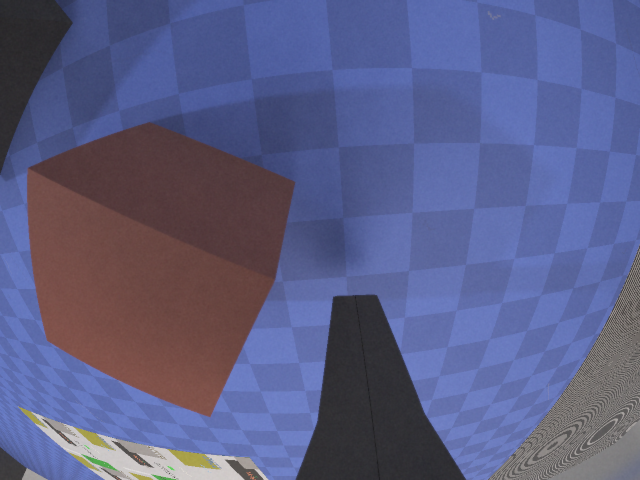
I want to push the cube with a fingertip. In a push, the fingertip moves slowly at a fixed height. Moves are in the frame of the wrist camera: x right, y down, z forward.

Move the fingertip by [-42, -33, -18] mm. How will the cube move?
It slides, and turns counterclockwise by about 30° (seen from above).
